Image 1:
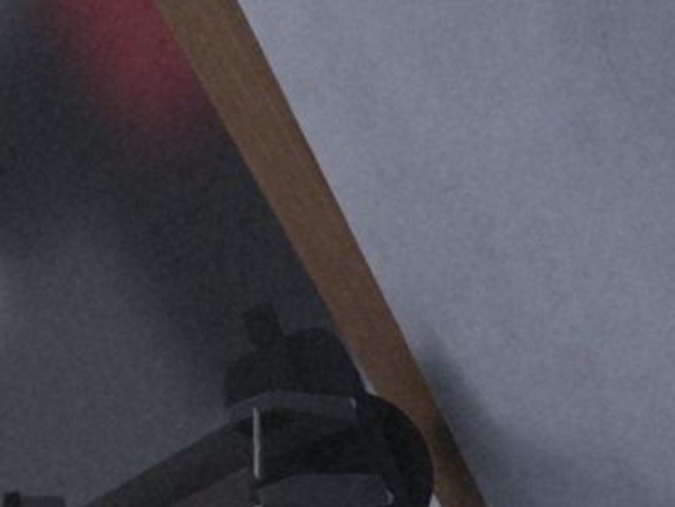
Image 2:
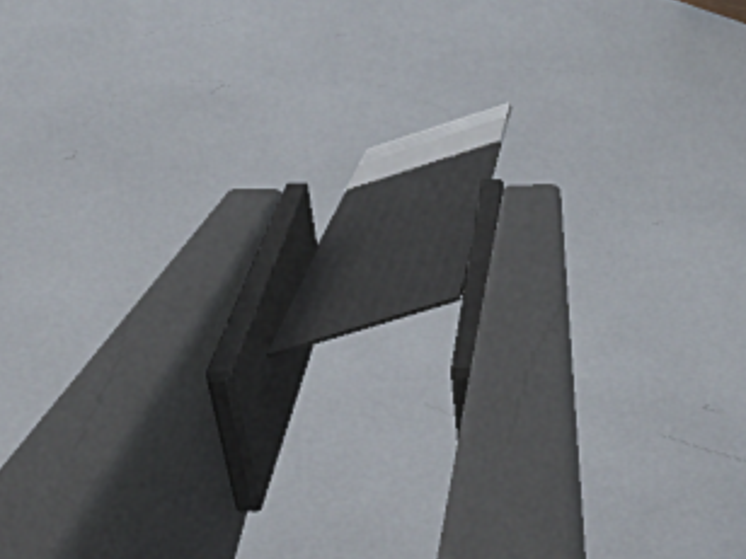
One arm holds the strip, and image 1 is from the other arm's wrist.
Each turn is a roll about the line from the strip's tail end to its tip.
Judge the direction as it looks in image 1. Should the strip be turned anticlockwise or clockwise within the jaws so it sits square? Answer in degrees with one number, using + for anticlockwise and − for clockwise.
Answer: 18
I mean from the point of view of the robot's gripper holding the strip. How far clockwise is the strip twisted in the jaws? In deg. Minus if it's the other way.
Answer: -18
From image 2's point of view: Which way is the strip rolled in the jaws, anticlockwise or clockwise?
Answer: anticlockwise
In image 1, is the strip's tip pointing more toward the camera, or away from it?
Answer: toward
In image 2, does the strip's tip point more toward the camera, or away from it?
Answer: away
